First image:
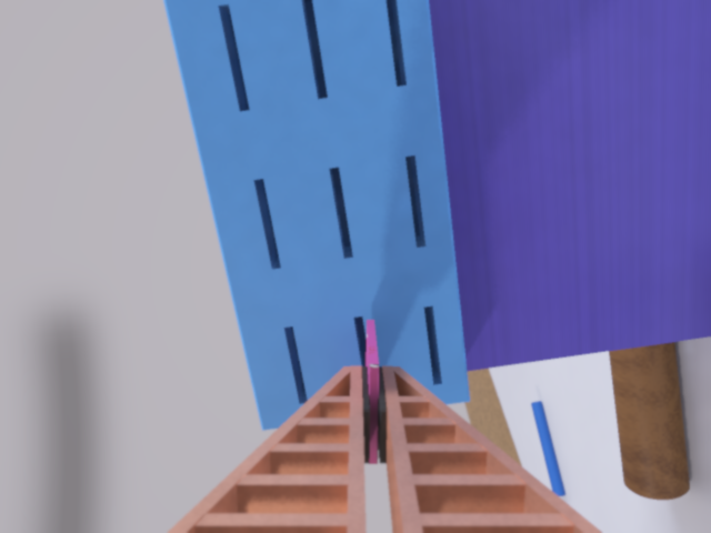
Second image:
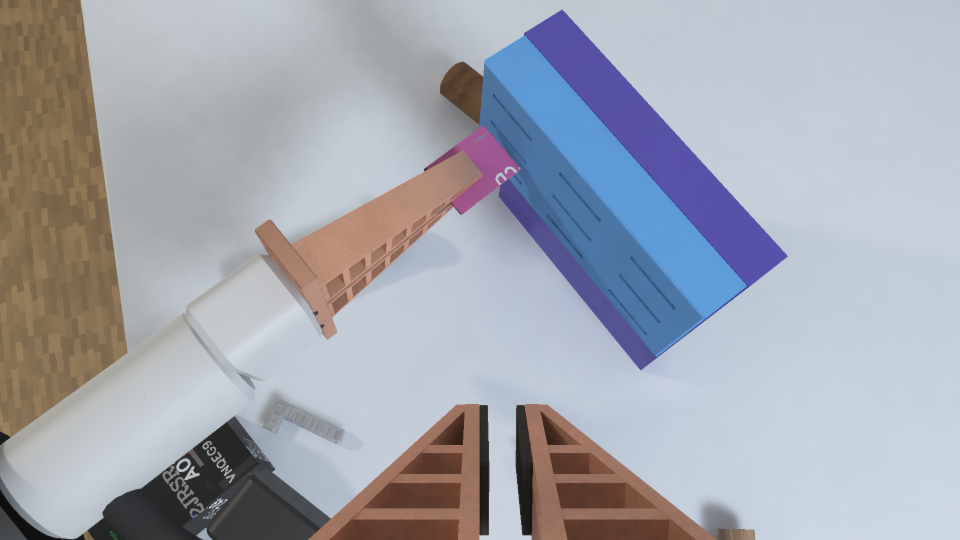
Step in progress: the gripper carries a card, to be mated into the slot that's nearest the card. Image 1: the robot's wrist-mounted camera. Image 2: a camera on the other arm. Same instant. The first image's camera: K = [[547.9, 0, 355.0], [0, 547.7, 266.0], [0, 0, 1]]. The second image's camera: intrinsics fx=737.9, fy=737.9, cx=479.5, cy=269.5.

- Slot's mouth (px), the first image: [364, 356]
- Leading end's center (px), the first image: [370, 360]
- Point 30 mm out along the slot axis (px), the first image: [368, 413]
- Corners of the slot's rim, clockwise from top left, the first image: [353, 317], [362, 316], [374, 393], [366, 394]
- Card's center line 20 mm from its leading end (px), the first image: [372, 392]
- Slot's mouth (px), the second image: [508, 142]
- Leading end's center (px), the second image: [501, 147]
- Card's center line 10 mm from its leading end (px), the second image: [483, 161]
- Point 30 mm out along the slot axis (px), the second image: [449, 180]
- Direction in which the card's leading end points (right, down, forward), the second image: [0.76, -0.61, 0.24]
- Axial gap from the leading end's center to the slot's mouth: 3.1 mm
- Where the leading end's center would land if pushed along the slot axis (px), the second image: [507, 143]
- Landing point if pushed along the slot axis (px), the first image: [369, 355]

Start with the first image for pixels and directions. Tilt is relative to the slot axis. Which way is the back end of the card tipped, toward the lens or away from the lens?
Toward the lens

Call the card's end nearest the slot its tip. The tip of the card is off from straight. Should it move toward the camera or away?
toward

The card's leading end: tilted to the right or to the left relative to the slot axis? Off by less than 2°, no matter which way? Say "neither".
neither

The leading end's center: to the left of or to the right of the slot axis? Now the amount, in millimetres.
1.5 mm right

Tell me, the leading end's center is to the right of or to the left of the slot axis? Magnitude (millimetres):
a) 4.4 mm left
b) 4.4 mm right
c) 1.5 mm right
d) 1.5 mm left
c

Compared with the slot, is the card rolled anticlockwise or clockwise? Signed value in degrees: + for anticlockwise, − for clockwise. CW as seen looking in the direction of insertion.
-8.6

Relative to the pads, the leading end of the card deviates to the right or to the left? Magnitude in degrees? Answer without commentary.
0.0°
